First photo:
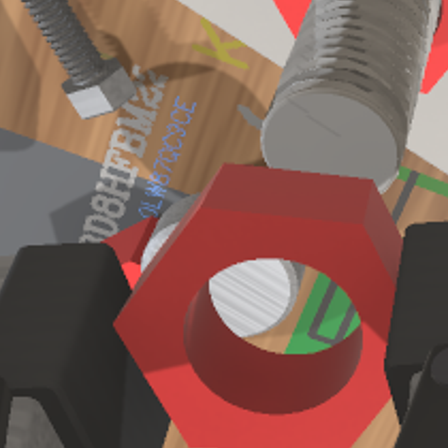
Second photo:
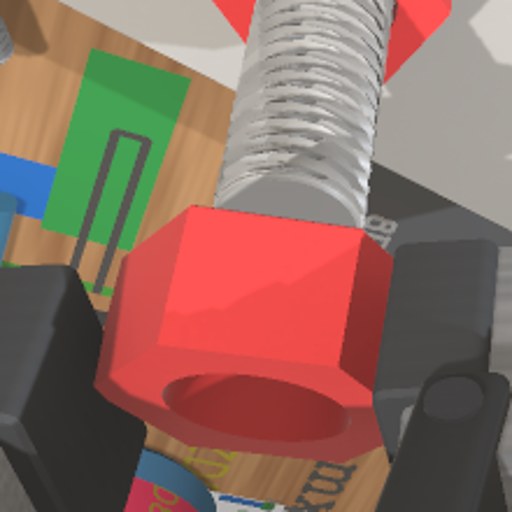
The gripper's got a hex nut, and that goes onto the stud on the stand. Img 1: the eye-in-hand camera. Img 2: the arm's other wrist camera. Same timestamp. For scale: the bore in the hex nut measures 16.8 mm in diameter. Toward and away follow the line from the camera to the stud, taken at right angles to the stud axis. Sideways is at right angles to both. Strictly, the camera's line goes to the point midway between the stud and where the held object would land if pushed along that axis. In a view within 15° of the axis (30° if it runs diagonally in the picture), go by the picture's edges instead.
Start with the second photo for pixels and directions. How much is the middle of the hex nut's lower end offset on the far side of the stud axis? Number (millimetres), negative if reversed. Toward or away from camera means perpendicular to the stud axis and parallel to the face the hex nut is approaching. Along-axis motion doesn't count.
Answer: -8.5
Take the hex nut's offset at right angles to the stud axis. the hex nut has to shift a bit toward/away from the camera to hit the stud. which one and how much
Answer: away, 8.5 mm
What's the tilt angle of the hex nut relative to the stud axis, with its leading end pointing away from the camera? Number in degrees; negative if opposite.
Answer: -15
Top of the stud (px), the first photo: (331, 150)
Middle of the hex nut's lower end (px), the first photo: (291, 283)
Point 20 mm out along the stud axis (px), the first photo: (297, 256)
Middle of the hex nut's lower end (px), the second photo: (284, 277)
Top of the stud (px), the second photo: (287, 227)
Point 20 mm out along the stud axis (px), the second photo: (260, 380)
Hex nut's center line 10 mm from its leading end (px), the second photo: (265, 373)
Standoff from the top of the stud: 13.7 mm
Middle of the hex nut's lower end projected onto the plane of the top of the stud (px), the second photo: (302, 173)
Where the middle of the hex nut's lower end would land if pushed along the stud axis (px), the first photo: (314, 210)
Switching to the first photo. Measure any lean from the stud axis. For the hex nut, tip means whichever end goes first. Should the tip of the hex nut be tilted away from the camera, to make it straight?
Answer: No
